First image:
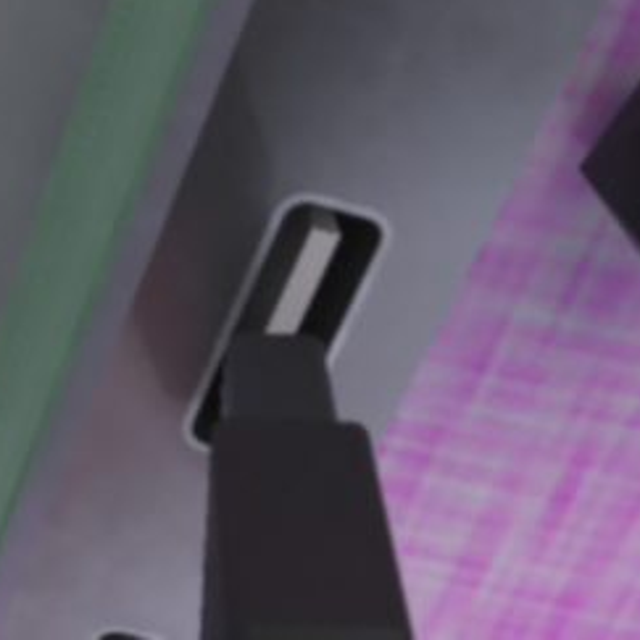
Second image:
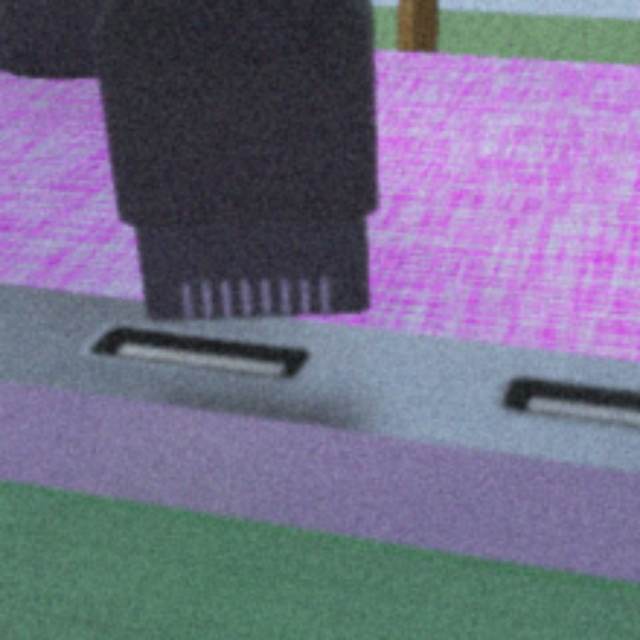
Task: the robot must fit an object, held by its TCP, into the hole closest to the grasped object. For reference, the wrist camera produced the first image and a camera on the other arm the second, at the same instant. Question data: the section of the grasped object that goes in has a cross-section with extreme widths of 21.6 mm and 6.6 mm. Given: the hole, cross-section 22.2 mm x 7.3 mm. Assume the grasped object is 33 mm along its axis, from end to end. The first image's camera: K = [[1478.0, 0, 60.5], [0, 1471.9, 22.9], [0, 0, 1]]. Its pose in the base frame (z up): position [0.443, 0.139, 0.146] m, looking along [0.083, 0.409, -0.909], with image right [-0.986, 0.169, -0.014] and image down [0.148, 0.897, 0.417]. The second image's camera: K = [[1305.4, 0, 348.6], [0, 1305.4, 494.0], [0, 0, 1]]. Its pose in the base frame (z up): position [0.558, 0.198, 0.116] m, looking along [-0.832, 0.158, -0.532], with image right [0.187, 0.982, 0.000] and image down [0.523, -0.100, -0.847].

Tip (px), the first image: (266,460)
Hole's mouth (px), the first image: (283,335)
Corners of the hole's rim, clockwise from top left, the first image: (291,195), (390,223), (276,462), (184,439)
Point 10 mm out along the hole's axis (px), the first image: (302,428)
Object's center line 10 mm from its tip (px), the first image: (278,563)
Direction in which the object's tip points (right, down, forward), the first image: [0.05, -0.38, 0.92]
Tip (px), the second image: (259,303)
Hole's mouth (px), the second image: (199,352)
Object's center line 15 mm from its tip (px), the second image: (246,153)
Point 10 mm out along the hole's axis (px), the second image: (192,258)
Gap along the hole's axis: 5.9 mm
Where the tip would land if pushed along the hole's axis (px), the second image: (261,358)
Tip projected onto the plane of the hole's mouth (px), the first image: (257,405)
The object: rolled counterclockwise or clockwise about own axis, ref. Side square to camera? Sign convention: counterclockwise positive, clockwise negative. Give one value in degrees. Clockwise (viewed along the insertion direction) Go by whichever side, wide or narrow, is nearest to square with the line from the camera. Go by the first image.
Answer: -8.8
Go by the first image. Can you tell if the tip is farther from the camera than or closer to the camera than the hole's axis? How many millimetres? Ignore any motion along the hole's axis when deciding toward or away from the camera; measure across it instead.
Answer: 5.9 mm farther
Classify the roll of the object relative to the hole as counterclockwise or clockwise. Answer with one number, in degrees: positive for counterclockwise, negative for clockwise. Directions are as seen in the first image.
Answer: 16.8
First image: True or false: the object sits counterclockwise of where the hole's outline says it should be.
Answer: True.
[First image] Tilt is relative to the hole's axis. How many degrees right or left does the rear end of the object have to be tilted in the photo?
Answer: 1.7° right.
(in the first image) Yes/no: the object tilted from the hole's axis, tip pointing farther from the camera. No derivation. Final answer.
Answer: Yes
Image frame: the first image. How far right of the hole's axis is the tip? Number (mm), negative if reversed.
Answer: -2.8
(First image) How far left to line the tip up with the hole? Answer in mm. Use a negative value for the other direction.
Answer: -2.8
